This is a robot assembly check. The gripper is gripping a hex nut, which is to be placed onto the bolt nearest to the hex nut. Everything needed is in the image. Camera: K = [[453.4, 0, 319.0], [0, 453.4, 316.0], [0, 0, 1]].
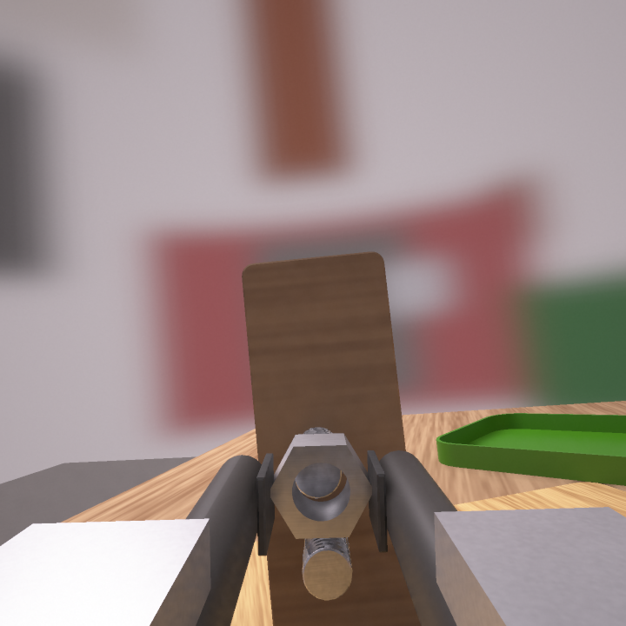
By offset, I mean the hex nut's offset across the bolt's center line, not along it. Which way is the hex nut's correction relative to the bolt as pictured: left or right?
Left
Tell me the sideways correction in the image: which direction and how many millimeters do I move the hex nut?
Left, 0.8 mm
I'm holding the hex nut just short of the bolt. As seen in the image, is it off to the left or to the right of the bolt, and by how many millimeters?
To the right, 0.8 mm
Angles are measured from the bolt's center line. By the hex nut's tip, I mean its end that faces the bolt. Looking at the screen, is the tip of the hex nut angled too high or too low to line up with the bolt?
Too high
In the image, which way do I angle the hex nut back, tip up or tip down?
Tip down
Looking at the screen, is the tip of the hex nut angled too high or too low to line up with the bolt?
Too high
